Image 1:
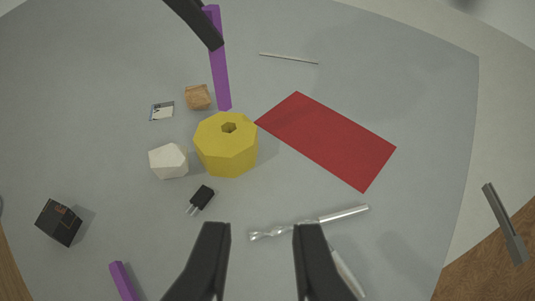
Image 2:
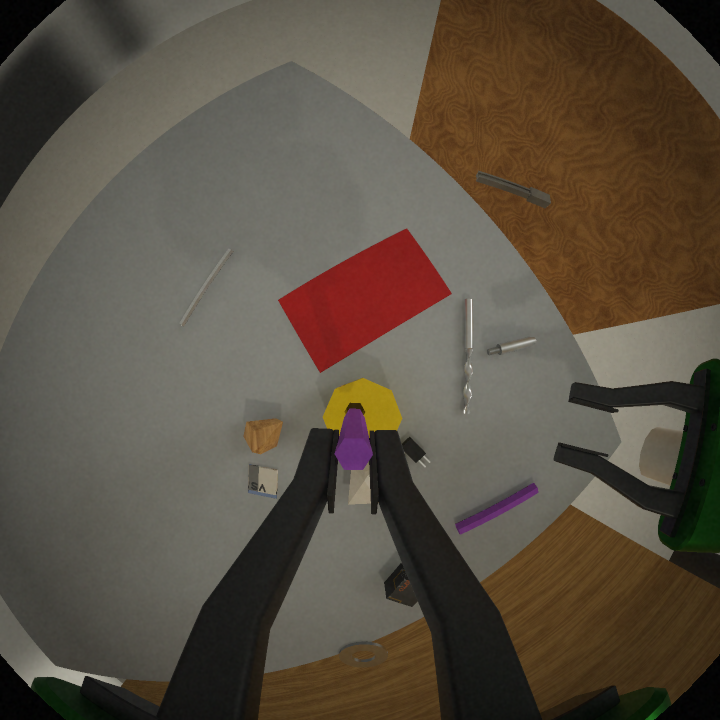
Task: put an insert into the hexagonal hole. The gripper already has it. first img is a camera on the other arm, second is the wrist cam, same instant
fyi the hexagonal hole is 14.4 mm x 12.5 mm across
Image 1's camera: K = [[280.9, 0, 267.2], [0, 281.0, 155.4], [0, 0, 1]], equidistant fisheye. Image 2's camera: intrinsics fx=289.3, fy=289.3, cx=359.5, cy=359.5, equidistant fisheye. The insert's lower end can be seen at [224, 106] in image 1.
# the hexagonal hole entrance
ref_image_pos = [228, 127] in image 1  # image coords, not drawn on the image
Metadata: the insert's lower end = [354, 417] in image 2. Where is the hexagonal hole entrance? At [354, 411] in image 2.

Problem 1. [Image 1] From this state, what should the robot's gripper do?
It's lined up and straight, so push it straight in.
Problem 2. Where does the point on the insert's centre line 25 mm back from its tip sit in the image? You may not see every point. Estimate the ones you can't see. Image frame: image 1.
[220, 80]
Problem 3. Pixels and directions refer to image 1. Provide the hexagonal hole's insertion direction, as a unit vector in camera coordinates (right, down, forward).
[0.02, 0.63, 0.77]
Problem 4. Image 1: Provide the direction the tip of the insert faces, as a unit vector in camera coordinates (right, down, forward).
[0.02, 0.63, 0.78]
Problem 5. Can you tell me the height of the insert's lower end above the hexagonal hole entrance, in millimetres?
23
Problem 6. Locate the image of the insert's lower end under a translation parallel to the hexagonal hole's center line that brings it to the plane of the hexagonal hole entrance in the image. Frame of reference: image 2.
[354, 412]
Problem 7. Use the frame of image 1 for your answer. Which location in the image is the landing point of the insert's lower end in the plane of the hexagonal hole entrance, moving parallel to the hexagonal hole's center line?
[228, 127]
